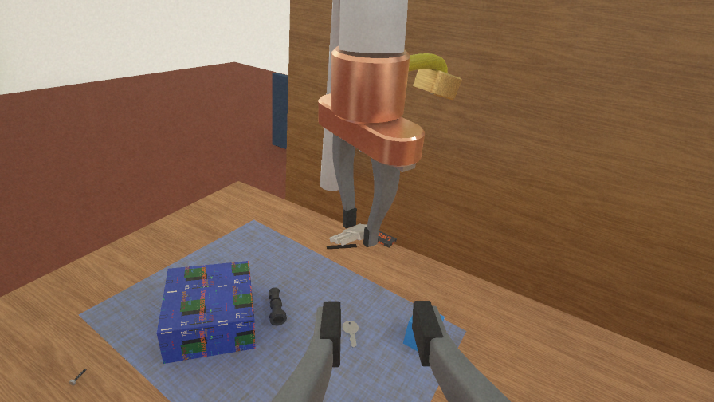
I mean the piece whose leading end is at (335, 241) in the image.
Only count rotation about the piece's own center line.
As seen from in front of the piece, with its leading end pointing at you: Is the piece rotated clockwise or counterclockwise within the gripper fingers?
Counterclockwise

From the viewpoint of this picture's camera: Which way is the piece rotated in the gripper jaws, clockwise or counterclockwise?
Counterclockwise

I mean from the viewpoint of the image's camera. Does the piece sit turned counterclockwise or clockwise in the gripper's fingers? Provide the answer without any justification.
Counterclockwise

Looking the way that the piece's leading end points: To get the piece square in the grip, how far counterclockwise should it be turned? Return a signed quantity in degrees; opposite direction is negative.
27
